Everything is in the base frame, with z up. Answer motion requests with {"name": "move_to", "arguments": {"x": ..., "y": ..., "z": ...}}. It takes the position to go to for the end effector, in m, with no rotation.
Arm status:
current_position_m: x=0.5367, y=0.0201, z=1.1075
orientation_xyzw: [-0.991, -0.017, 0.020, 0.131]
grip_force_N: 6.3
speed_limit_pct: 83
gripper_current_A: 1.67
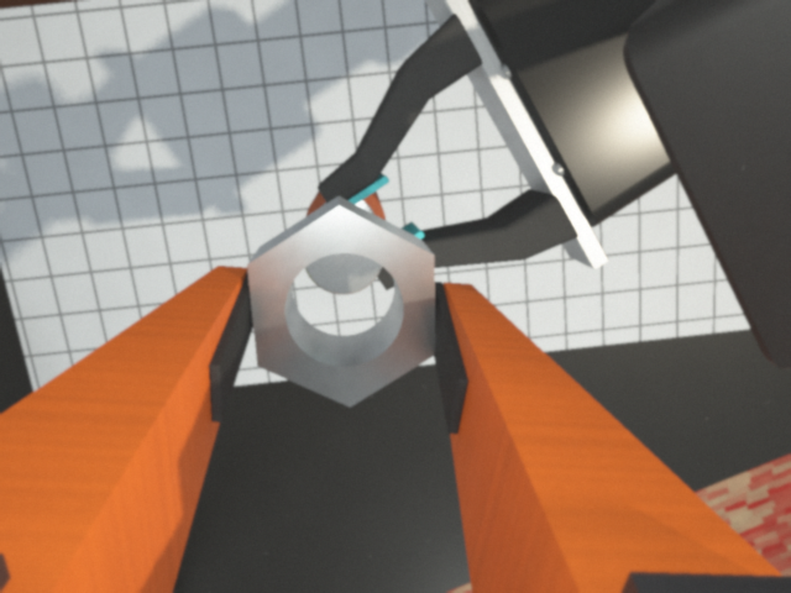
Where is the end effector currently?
x=0.5367, y=0.0201, z=1.1075
